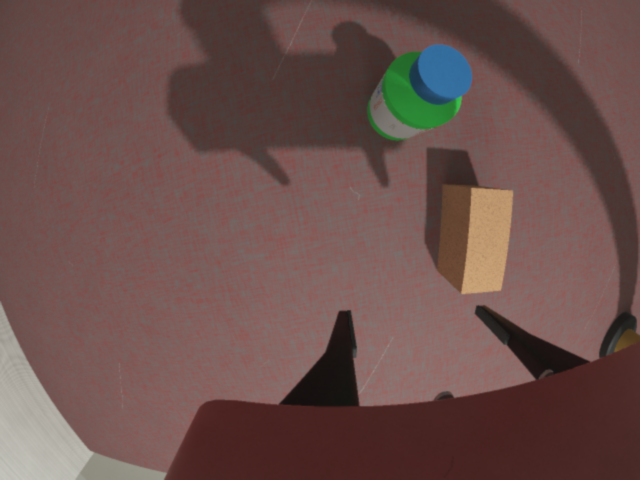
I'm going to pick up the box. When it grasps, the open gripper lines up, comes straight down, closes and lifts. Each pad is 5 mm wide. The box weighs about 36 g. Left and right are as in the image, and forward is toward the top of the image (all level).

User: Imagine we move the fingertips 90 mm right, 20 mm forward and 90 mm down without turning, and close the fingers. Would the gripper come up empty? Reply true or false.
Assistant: true

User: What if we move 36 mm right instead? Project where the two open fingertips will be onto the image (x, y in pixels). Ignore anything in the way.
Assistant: [421, 311] and [525, 304]

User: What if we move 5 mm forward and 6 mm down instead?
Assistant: [350, 299] and [472, 295]

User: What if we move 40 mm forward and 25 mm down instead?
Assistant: [349, 222] and [465, 225]

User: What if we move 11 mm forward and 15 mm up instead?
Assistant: [354, 306] and [493, 301]
